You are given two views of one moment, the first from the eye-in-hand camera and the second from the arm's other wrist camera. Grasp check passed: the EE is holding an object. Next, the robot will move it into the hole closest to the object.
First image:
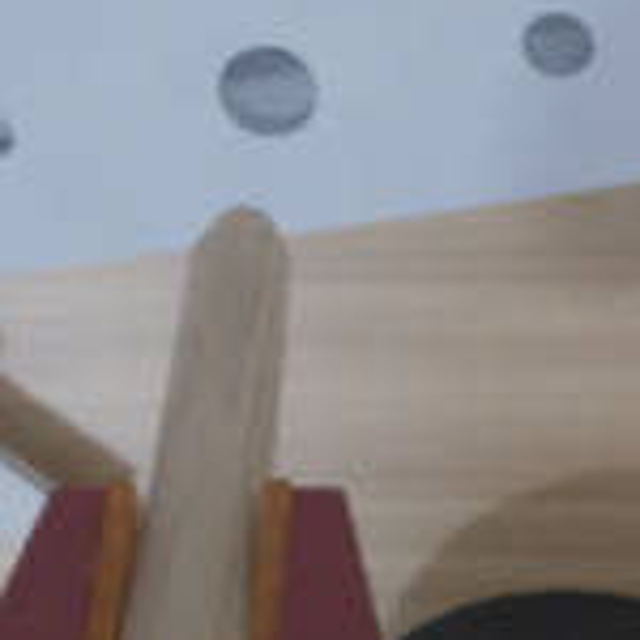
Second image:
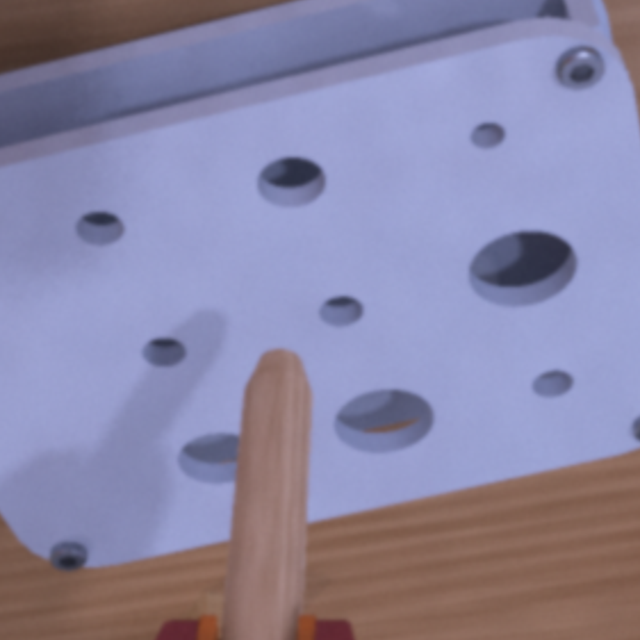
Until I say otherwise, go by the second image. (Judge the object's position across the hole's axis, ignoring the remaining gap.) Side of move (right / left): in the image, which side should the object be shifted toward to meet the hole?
Right
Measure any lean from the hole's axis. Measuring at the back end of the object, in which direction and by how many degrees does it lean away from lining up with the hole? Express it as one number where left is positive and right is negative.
+6°
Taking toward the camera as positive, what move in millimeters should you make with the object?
2 mm
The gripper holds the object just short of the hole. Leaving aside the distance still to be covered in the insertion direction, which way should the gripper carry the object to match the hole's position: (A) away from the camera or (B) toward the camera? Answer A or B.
B
